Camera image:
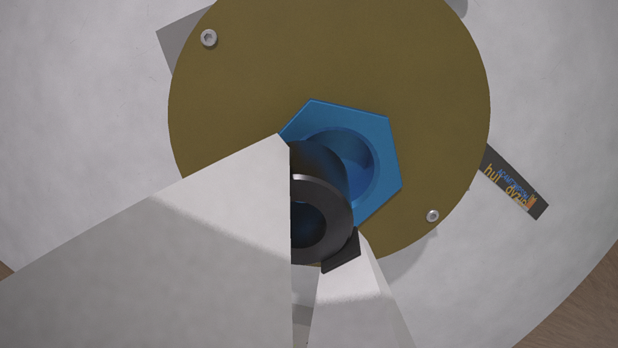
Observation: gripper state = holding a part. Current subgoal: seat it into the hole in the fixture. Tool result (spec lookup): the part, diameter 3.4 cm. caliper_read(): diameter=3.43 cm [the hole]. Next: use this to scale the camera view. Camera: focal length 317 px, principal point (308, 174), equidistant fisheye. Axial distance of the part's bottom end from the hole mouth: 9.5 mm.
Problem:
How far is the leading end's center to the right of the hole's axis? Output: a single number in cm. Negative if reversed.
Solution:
-1.22
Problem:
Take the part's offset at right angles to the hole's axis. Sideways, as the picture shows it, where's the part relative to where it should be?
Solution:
Too far left
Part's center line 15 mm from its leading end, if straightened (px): (302, 203)
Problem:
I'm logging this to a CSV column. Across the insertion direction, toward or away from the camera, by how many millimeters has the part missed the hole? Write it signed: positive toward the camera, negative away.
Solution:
1.2
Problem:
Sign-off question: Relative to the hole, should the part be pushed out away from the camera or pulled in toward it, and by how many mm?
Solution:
Out away from the camera, 1.2 mm
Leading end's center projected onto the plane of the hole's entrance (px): (302, 172)
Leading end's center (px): (302, 182)
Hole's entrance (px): (333, 172)
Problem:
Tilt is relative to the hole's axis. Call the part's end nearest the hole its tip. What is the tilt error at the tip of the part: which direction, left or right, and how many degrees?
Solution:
Right, 3°
